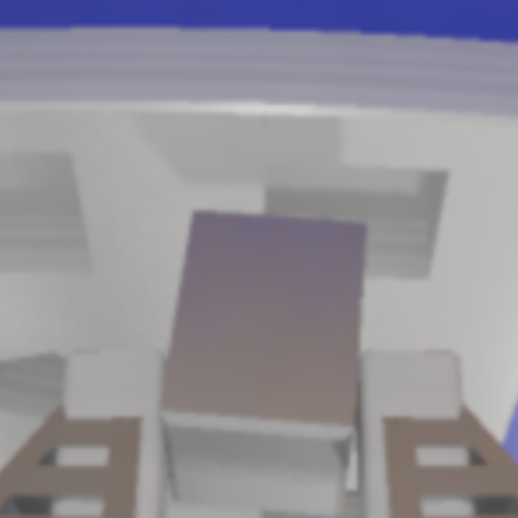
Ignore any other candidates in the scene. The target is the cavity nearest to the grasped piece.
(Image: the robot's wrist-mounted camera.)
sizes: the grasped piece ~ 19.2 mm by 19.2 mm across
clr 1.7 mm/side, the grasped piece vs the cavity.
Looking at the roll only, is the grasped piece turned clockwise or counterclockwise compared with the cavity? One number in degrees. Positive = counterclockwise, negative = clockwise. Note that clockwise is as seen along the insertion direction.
0
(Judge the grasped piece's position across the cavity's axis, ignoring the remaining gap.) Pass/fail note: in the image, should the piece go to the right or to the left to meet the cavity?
To the right
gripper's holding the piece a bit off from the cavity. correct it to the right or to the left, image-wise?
to the right
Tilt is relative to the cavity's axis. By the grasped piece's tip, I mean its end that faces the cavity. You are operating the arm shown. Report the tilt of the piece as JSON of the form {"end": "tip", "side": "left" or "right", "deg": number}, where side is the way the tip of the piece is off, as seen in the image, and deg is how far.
{"end": "tip", "side": "right", "deg": 3}
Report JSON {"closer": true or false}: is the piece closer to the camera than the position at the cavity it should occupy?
{"closer": true}
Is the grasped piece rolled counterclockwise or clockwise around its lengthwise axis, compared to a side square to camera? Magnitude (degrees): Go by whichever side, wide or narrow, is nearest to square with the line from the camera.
3° counterclockwise
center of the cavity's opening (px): (351, 224)
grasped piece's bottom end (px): (279, 263)
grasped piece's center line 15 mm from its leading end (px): (267, 371)
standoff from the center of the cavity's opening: 0.013 m
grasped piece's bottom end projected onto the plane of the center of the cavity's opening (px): (283, 179)
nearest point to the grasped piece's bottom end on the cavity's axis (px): (351, 306)
